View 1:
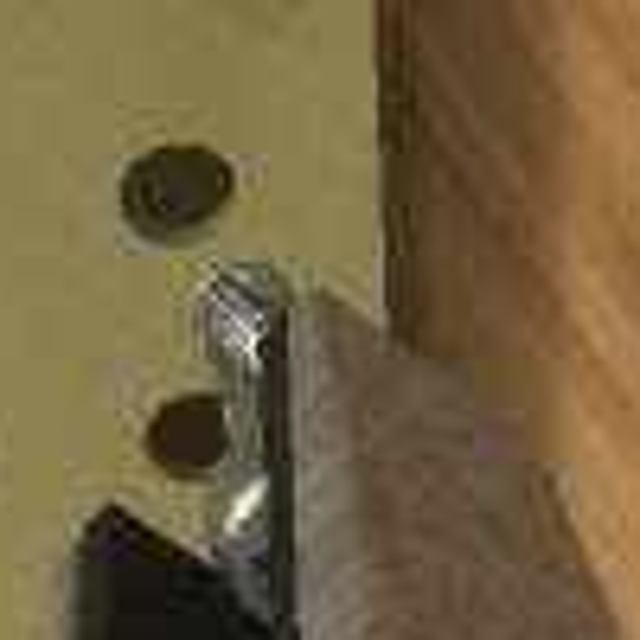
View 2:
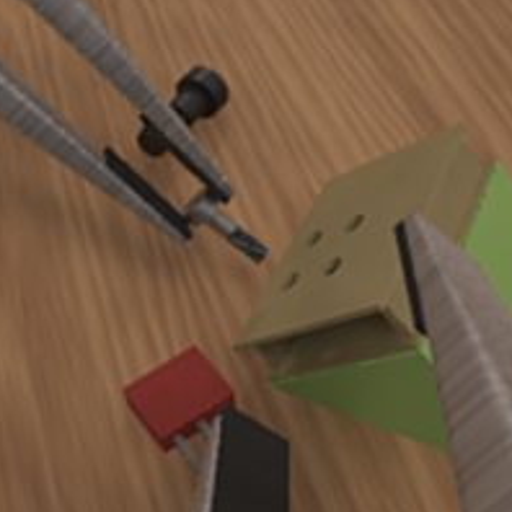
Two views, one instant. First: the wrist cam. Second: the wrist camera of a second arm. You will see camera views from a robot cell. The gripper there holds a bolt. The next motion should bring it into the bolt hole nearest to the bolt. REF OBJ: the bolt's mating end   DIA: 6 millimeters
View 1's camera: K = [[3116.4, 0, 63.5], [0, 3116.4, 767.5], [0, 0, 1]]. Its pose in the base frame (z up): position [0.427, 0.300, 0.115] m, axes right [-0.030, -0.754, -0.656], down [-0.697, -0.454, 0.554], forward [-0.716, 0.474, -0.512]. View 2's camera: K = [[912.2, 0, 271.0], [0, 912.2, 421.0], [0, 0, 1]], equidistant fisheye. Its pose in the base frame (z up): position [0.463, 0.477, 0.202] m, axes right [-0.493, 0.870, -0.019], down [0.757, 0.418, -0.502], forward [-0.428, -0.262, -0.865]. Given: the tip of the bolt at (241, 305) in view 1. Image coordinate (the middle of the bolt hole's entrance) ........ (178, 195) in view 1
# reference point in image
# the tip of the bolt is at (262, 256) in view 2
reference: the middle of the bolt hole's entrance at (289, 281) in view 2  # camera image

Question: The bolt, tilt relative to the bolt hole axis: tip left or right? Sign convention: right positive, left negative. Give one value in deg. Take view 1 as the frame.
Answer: -4

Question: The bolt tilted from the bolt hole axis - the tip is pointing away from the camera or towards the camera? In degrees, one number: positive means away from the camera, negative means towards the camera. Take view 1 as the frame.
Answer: 4

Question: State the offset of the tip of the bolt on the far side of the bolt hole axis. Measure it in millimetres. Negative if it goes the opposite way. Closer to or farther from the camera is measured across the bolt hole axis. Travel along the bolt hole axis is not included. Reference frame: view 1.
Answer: 2

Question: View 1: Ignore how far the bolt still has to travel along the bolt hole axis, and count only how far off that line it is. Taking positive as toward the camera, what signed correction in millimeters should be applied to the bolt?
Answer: +2 mm
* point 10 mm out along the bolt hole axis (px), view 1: (194, 289)
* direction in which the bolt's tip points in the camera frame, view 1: [-0.13, -0.60, 0.79]
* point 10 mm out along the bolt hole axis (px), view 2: (266, 258)
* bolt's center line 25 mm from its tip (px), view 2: (196, 203)
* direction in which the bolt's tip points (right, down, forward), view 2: [0.73, 0.53, 0.43]
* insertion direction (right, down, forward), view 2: [0.66, 0.60, 0.46]
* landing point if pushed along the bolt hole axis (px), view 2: (285, 279)
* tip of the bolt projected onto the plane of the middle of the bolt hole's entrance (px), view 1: (223, 211)

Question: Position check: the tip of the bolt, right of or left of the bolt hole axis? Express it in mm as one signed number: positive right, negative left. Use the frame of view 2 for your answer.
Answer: 0

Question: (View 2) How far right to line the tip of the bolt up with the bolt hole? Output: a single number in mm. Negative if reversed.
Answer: 0
